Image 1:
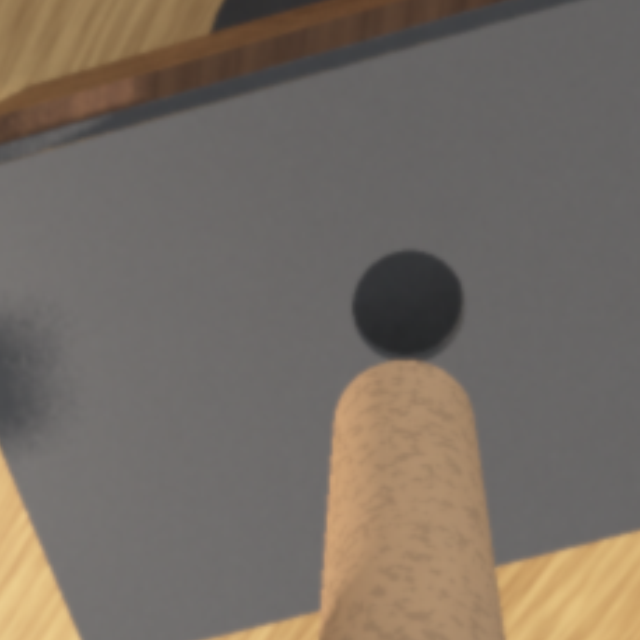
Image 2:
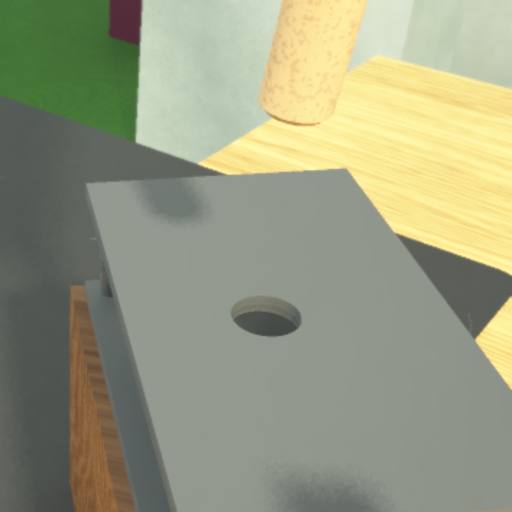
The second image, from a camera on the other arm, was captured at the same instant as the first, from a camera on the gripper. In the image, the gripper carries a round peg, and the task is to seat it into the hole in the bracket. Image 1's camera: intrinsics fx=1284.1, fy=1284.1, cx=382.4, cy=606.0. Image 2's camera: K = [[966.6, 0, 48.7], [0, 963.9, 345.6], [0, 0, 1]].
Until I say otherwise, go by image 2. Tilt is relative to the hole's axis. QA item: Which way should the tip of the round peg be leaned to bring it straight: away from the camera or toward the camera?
The tip should be leaned 2° toward the camera.
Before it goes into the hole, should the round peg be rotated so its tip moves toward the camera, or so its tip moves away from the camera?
It should be rotated so its tip moves toward the camera.
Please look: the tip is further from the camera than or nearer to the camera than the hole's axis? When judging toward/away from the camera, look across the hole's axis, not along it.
nearer
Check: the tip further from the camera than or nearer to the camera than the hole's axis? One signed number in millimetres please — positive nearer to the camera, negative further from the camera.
3.4
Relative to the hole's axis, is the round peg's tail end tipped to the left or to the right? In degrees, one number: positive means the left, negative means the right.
-6
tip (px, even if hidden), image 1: (404, 420)
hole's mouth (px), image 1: (409, 308)
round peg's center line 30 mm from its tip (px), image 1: (410, 607)
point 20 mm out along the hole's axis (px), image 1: (421, 356)
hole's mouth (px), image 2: (266, 315)
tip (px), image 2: (294, 111)
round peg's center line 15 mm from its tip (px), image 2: (318, 21)
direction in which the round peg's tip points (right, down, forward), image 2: [-0.08, 0.75, 0.66]
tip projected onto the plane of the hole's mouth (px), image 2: (261, 325)
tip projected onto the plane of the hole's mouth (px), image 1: (380, 300)
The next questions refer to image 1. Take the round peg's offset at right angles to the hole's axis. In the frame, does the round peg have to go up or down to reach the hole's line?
It has to go down in the frame.
